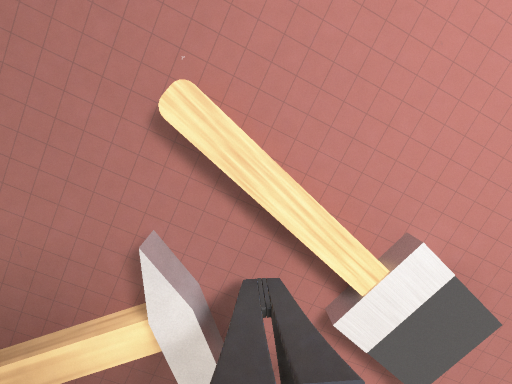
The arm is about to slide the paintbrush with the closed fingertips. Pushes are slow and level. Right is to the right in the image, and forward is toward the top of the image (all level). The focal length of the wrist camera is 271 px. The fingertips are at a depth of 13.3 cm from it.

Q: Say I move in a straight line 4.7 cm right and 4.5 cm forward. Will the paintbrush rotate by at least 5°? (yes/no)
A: yes
